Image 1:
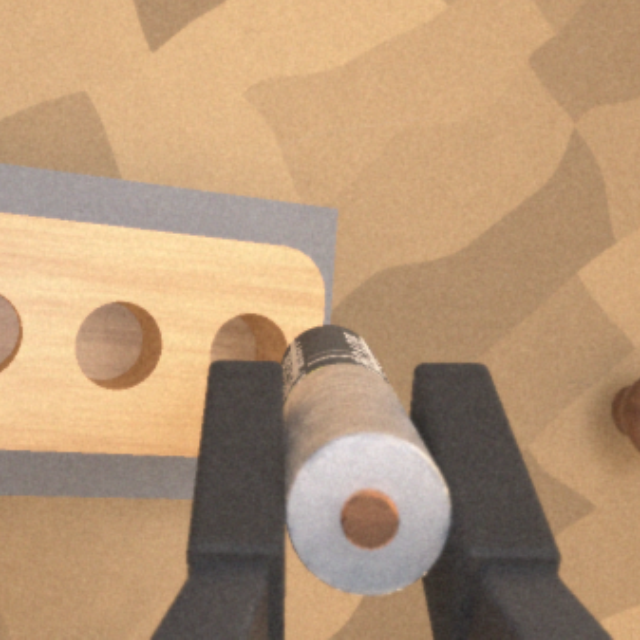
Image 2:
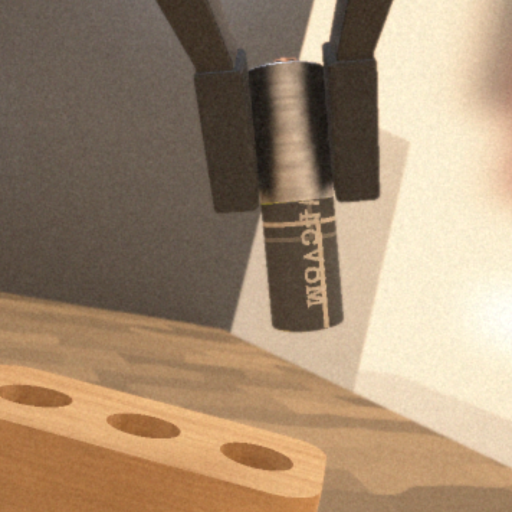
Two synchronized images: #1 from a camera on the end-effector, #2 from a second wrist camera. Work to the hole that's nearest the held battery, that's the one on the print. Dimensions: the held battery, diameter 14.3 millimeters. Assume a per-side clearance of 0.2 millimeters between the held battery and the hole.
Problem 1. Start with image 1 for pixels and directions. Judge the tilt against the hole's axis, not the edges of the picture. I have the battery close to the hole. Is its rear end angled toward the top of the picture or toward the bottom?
Bottom
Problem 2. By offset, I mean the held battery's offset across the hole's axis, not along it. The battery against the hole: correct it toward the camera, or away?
toward the camera
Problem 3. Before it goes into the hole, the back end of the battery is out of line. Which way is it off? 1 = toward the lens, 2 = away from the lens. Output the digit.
1
